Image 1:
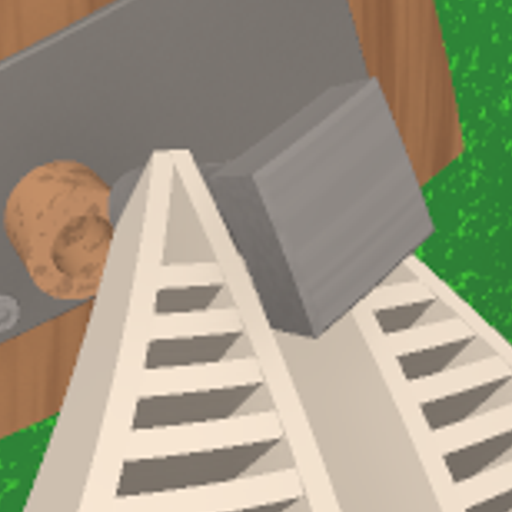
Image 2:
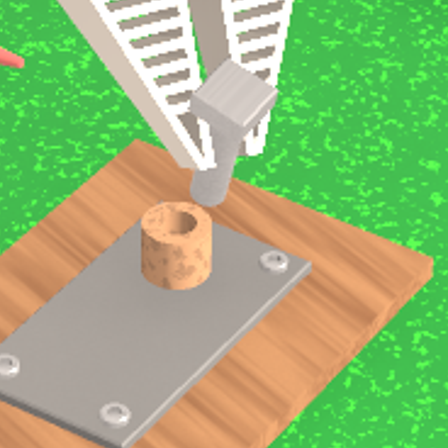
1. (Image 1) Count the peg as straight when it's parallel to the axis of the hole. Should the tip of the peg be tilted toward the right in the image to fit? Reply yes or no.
yes

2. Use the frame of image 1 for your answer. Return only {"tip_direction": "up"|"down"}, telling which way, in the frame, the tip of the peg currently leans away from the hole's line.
{"tip_direction": "down"}

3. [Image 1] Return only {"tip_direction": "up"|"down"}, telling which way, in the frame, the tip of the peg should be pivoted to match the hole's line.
{"tip_direction": "up"}

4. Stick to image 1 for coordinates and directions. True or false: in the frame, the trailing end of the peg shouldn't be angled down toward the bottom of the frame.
False

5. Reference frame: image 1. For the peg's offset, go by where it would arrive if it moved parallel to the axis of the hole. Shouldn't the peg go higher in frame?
No
